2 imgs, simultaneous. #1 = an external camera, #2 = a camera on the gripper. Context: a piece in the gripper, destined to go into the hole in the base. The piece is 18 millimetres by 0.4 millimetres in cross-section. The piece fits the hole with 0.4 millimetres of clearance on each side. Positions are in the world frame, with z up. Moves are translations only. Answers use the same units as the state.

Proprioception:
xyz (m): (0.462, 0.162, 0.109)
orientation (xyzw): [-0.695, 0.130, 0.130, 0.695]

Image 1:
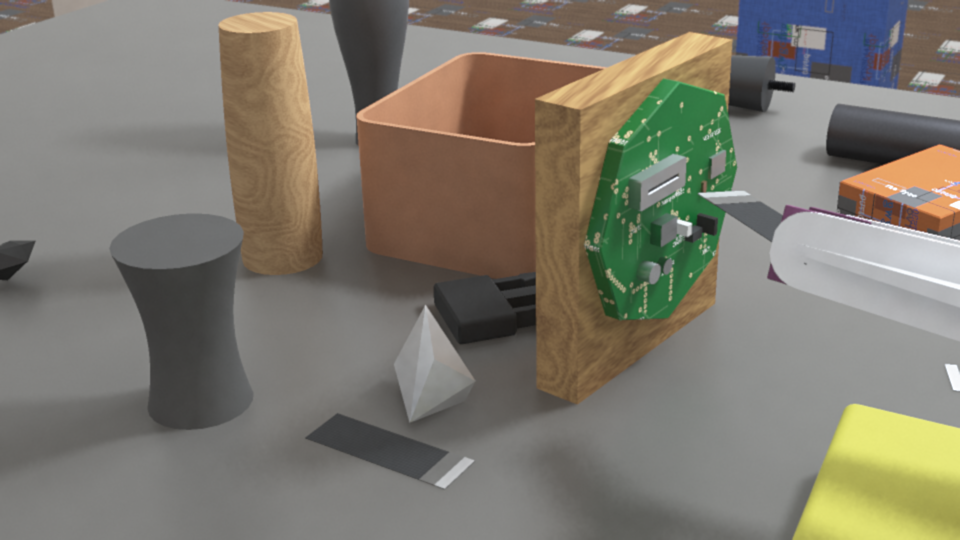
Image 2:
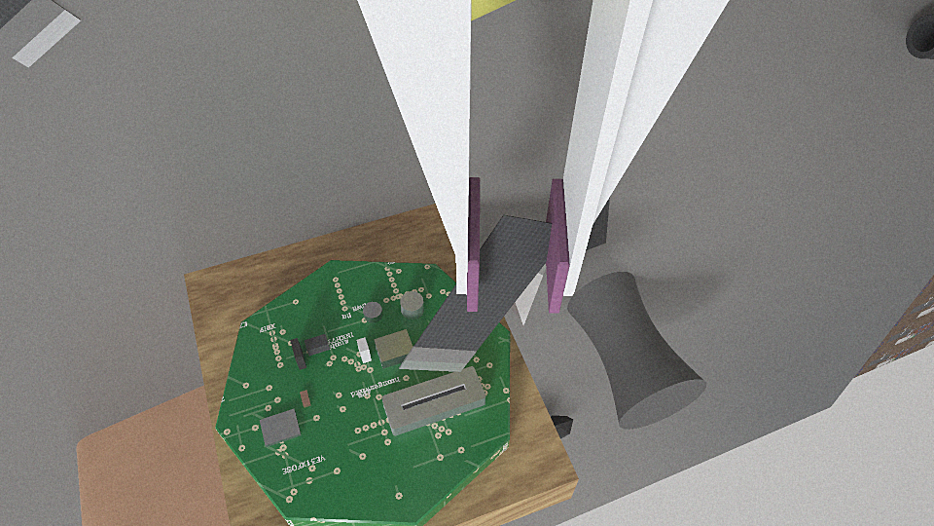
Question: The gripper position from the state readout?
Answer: (0.462, 0.162, 0.109)
